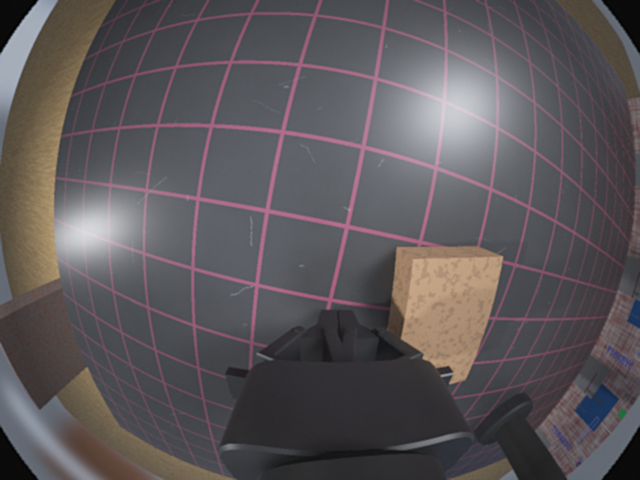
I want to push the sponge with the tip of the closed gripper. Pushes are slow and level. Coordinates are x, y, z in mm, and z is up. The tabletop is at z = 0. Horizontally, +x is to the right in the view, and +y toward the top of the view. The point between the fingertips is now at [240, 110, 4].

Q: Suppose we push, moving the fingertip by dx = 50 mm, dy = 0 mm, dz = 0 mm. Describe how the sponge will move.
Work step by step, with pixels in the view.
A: The push goes from [336, 321] to [413, 317].
In the view, it goes mostly right.
The center of mass is at [438, 323]. Projected to the push's height, it's at [433, 316].
The push's line passes through the center of mass.
Pushing right, through the center of mass, slides it with almost no turn.
Answer: It slides along with almost no turn.

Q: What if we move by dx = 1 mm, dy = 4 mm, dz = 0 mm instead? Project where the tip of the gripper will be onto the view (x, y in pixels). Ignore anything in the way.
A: [338, 316]
